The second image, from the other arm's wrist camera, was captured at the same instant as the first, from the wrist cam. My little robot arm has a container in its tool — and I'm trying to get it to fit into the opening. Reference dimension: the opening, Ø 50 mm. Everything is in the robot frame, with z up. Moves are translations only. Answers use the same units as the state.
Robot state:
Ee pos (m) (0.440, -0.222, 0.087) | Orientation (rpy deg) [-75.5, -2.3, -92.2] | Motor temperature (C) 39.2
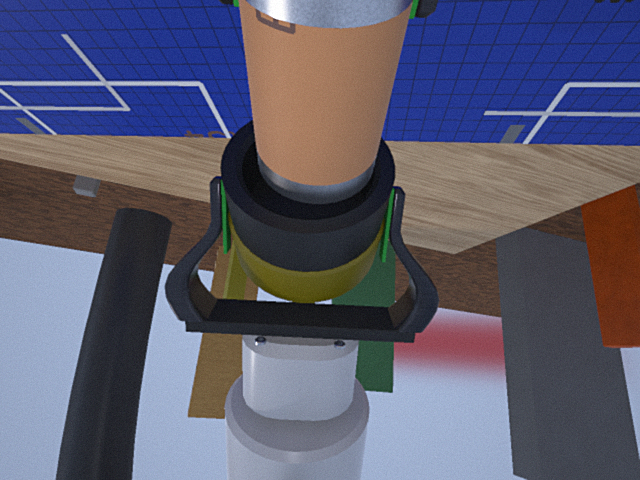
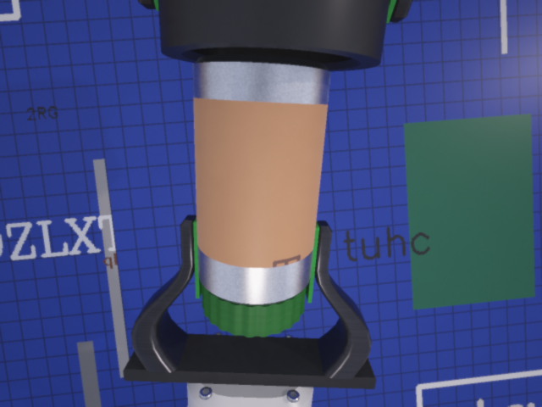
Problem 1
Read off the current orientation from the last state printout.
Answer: [-75.5, -2.3, -92.2]
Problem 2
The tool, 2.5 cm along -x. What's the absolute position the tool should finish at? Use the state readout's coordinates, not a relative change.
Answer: (0.415, -0.222, 0.087)
